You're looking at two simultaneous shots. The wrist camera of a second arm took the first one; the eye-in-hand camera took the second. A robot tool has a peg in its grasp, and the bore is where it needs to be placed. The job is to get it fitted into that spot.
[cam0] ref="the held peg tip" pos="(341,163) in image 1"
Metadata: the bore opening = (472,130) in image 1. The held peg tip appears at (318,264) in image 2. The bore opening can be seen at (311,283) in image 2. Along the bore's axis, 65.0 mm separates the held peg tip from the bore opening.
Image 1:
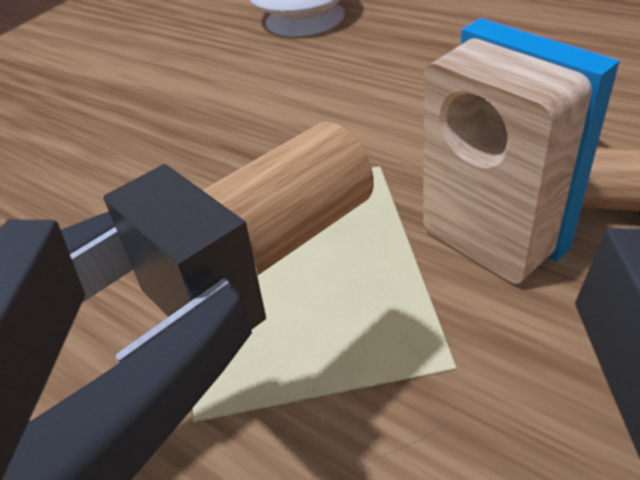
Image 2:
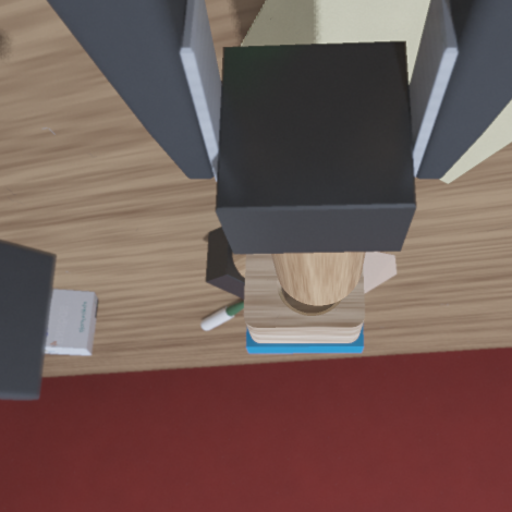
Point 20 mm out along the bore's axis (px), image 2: (311,263)
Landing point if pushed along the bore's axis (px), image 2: (316,328)
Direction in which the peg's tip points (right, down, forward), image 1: [0.73, -0.51, 0.47]
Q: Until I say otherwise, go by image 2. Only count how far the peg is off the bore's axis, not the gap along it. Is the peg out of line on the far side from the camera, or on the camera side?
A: On the camera side, 22.3 mm.
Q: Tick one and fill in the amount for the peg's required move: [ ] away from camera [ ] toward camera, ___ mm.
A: Away from camera, 22.3 mm
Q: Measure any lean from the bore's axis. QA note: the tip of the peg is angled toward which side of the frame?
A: Right
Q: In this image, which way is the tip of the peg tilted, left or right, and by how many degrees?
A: Right, 2 degrees
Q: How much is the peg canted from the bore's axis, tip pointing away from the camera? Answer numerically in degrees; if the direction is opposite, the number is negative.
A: +3
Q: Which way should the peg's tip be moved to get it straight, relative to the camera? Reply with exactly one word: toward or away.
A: toward
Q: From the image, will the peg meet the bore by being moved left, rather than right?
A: Yes
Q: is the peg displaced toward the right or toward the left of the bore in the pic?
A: toward the right
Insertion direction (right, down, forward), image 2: [0.01, 0.29, 0.96]
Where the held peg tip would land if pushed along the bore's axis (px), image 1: (471,76)
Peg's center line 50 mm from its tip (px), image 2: (316,175)
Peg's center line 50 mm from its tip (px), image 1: (212,244)
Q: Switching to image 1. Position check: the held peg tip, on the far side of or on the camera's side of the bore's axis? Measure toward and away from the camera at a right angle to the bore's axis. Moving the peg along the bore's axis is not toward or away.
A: Camera's side
